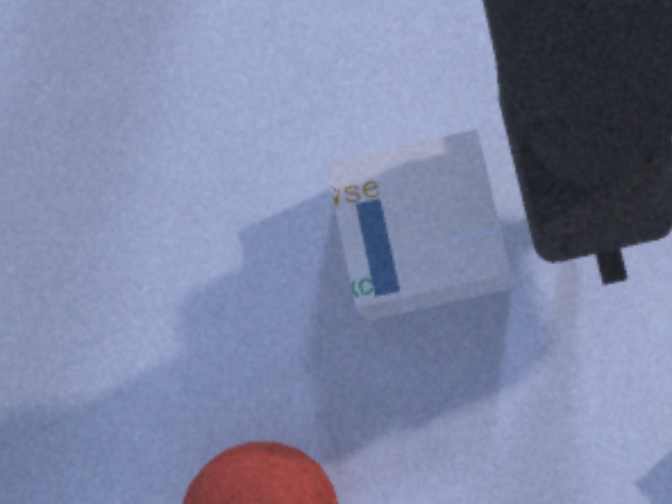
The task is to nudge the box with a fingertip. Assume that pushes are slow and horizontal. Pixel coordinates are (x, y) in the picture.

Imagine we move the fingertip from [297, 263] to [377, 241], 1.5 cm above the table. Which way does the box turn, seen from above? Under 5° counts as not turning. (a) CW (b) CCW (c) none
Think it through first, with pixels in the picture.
In the picture, it goes mostly right.
The center of mass is at [420, 227].
The push's line passes through the center of mass.
Pushing right, through the center of mass, slides it with almost no turn.
Answer: c
